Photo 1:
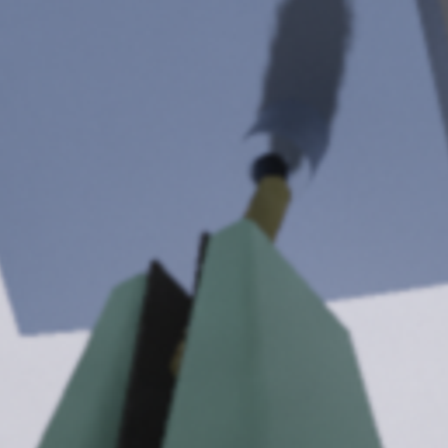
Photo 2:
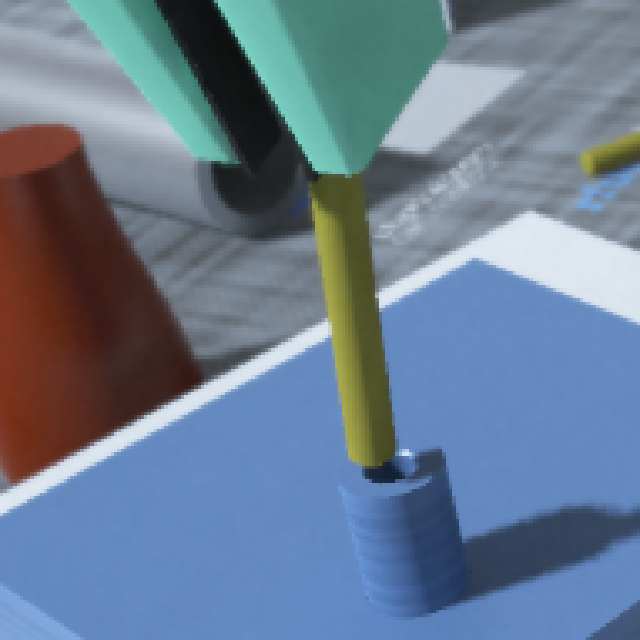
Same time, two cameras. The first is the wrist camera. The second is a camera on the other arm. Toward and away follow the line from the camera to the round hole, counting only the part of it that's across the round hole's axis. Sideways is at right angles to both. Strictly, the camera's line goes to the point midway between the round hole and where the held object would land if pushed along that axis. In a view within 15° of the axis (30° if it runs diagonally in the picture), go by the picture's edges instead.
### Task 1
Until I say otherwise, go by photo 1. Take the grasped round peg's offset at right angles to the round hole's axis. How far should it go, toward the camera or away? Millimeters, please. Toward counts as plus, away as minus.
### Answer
+1.0 mm
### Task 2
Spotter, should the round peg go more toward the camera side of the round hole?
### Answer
Yes
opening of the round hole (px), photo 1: [269, 171]
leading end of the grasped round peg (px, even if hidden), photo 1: [274, 192]
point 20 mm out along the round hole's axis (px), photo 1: [228, 237]
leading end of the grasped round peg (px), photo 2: [373, 456]
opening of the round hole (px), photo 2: [391, 466]
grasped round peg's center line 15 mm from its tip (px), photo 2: [353, 310]
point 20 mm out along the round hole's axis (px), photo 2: [345, 270]
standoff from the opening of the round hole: 2.4 mm
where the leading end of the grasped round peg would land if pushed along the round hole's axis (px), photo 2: [379, 478]
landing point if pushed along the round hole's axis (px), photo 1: [278, 185]
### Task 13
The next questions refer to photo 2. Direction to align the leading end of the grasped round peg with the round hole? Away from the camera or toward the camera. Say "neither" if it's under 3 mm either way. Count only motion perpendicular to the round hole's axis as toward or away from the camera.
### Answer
neither
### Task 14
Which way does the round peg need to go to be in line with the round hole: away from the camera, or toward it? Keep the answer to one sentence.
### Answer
It needs to go away from the camera.
